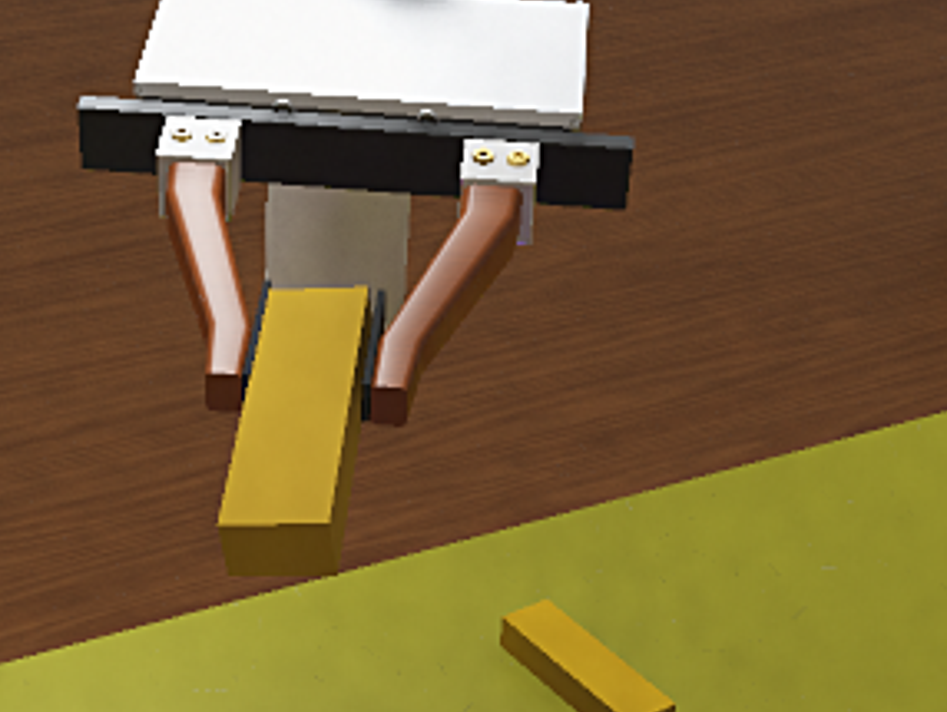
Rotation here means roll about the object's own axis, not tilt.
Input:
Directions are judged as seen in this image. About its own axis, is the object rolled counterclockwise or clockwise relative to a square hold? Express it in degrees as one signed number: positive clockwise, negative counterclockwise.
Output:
-8

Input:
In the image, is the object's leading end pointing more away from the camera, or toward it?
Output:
toward

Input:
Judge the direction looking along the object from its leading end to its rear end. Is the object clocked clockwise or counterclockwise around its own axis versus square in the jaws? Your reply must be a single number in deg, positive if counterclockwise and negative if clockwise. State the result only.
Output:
8
